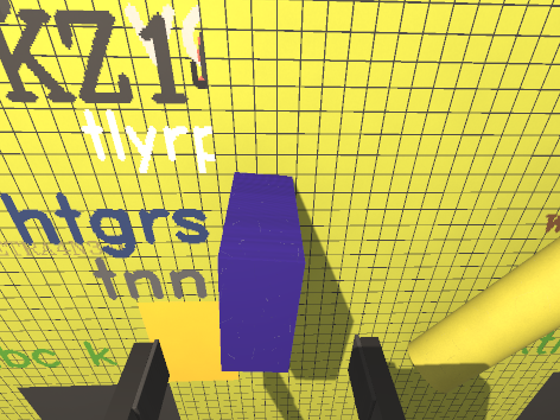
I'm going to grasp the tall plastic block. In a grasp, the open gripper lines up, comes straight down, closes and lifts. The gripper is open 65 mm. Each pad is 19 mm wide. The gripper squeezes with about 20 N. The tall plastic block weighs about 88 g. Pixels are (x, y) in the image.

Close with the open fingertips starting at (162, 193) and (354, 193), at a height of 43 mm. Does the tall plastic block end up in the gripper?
No
